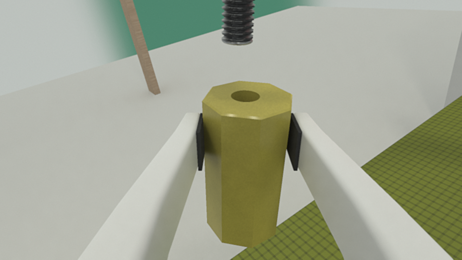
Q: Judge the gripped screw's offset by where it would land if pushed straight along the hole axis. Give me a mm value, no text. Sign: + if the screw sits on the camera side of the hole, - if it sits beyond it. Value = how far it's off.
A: 6.9

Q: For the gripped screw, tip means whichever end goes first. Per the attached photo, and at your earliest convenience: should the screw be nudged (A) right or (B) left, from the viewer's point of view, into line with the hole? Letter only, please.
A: A

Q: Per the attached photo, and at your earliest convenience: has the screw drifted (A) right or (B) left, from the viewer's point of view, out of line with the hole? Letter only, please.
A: B
